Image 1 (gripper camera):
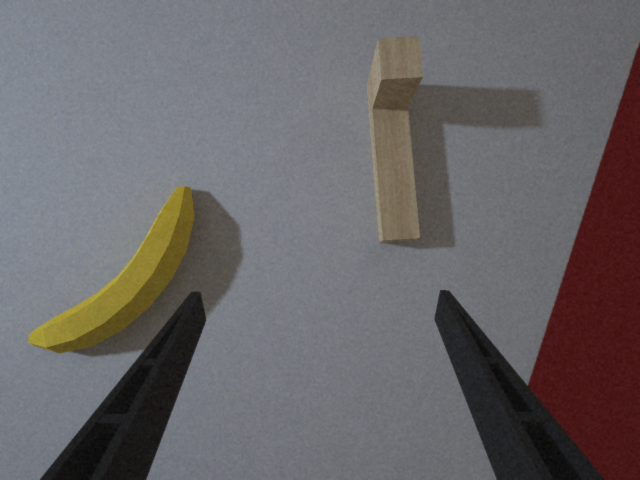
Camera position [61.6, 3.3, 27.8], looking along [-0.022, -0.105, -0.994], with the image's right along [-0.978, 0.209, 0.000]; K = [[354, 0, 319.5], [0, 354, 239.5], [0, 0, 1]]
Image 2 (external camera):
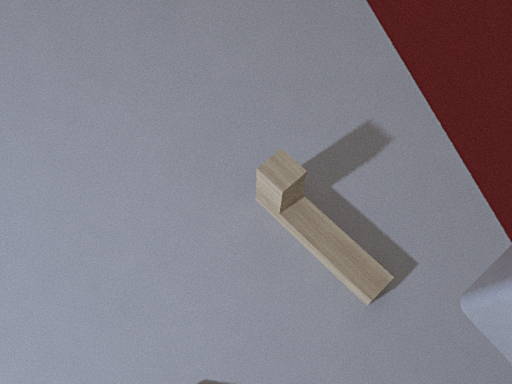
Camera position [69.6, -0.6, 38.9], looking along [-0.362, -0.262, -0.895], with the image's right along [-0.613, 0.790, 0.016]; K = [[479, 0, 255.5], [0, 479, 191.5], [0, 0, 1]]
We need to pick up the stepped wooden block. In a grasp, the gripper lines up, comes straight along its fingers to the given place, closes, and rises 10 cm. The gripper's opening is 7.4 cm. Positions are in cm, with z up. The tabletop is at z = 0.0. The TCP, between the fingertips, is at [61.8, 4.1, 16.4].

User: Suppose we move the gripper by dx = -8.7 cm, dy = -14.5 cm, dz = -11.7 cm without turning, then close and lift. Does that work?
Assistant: Yes.
